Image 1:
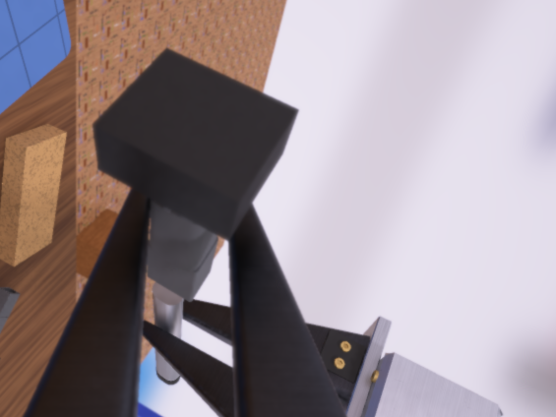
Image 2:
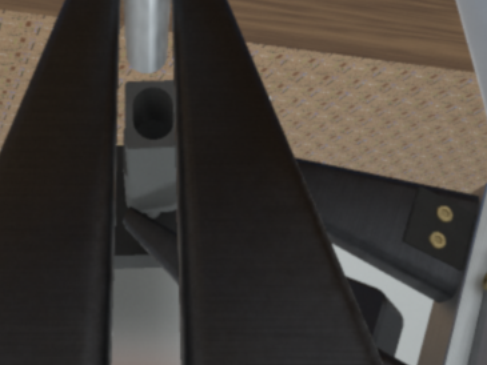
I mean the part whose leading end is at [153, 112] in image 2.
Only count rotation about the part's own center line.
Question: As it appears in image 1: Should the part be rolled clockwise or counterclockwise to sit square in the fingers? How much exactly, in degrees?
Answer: counterclockwise, 30 degrees
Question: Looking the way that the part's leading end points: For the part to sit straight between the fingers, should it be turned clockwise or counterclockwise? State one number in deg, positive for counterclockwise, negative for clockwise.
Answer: 30
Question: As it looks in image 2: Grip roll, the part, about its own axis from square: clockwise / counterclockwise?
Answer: counterclockwise
